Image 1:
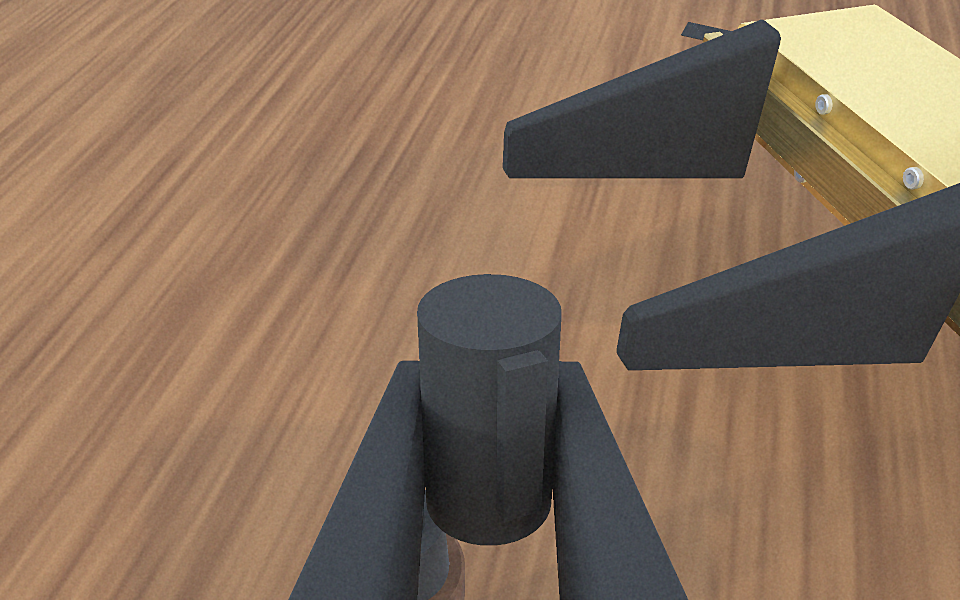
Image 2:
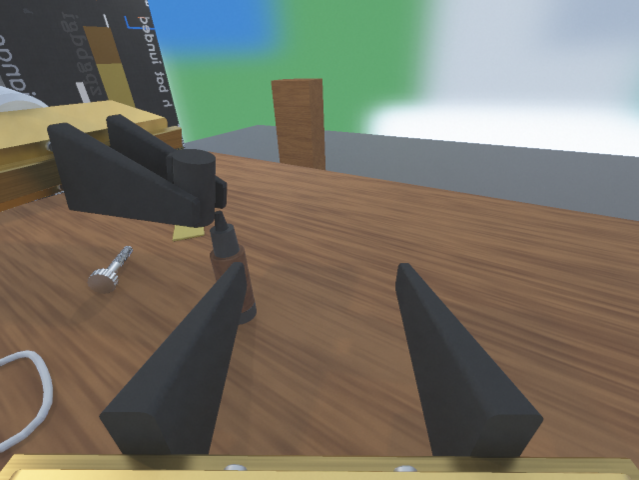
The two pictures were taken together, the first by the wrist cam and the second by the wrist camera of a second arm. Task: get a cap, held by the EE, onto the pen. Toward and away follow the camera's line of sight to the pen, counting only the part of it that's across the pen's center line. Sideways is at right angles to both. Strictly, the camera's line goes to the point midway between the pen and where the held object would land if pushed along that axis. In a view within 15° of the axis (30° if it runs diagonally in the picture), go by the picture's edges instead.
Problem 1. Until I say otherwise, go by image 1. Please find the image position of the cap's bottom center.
(488, 499)

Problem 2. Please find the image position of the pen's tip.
(400, 486)

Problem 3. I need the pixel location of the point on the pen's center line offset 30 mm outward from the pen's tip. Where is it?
(389, 362)

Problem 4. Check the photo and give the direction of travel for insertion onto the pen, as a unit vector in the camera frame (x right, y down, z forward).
[-0.02, 0.70, 0.71]

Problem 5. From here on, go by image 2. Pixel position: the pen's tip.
(218, 212)

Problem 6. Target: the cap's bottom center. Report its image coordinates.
(195, 218)

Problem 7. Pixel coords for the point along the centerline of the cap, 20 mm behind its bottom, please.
(194, 183)

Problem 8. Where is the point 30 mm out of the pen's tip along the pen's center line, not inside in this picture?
(206, 159)

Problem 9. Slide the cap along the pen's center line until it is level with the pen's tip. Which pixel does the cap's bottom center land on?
(196, 222)

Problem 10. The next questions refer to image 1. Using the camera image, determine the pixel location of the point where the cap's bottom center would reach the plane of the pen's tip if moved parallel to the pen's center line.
(488, 508)

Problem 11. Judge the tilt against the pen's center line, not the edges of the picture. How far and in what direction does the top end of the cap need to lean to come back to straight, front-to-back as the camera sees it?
14.5° toward the camera

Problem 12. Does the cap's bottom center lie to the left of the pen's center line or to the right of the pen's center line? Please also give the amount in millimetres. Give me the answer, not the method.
right, 13.8 mm

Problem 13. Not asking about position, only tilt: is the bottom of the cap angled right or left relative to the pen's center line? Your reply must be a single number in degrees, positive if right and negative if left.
+0.4

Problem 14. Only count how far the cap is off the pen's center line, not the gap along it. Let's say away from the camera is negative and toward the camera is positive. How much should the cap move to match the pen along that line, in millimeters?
-4.6 mm

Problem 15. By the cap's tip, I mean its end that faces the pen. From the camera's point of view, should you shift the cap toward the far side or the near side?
The far side

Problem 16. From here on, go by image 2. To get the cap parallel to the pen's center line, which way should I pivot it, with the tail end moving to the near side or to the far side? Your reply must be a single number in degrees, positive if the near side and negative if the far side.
-8.8

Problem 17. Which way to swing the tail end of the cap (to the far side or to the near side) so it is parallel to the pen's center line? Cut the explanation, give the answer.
far side
